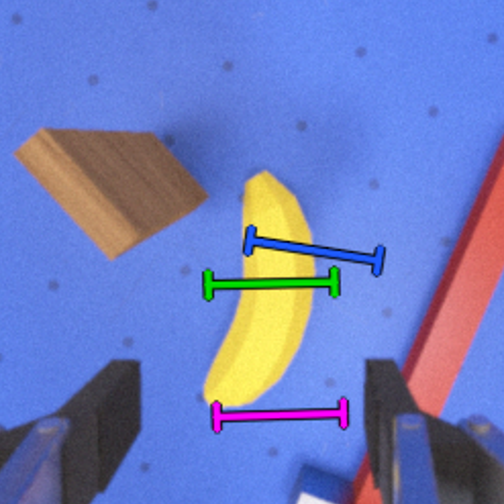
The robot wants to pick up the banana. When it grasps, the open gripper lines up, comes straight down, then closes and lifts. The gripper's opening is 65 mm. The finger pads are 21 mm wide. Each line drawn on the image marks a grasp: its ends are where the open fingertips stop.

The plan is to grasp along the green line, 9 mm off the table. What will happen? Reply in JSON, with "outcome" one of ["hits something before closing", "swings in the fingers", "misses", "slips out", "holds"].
{"outcome": "holds"}
